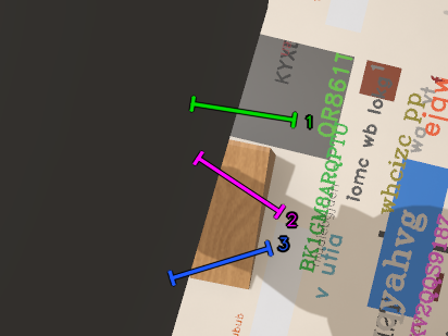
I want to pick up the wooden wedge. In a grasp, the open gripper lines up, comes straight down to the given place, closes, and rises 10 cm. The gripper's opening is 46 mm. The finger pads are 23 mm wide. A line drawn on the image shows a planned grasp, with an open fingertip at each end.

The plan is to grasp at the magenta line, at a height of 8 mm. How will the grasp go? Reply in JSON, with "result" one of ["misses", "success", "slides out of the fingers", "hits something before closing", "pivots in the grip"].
{"result": "success"}
